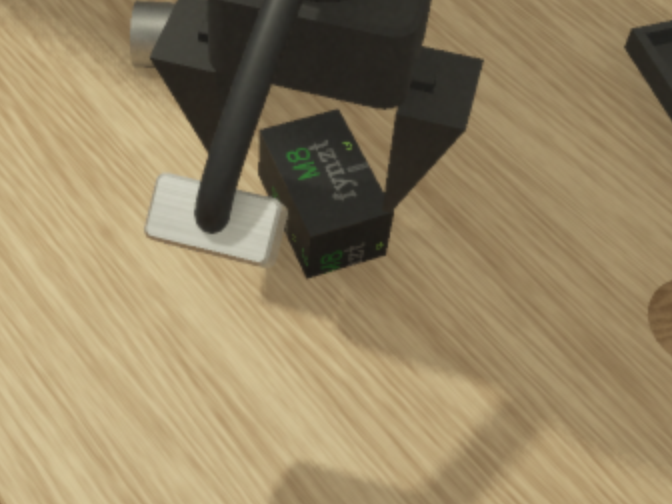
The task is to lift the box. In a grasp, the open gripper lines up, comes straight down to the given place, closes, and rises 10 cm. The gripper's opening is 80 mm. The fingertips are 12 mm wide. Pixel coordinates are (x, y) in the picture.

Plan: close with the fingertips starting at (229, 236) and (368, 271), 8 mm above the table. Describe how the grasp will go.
It slips out as the fingers close.
